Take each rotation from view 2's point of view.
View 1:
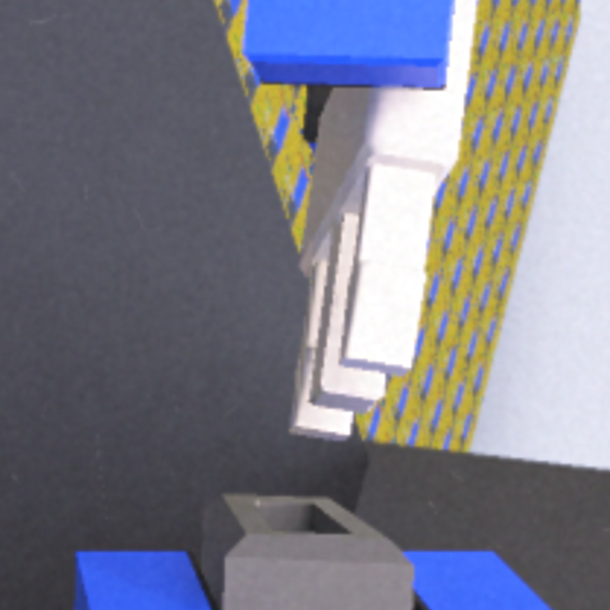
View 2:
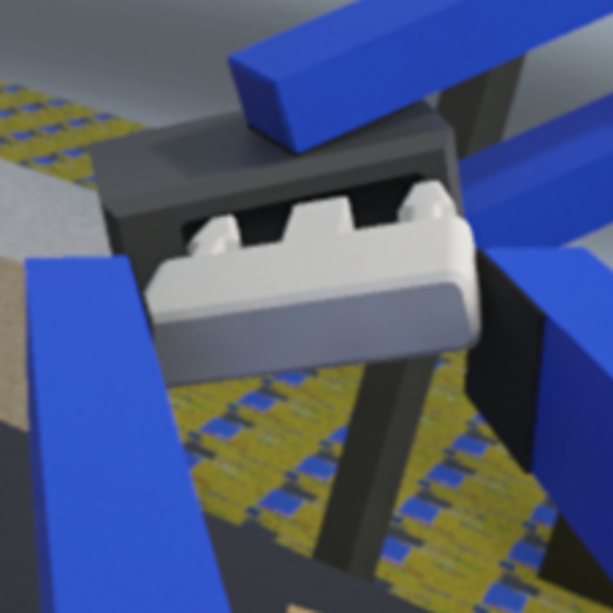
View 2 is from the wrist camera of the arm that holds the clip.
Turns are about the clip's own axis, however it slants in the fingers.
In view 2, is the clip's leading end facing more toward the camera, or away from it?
away

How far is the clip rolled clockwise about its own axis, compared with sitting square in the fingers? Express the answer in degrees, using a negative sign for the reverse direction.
-14
